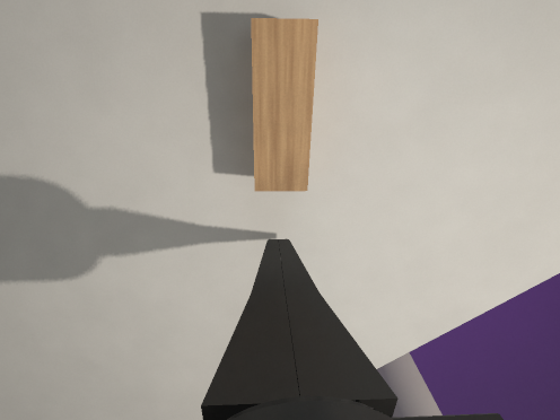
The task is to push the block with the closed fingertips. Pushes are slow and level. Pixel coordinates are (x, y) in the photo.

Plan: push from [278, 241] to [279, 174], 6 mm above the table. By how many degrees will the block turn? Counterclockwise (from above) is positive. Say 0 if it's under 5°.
0
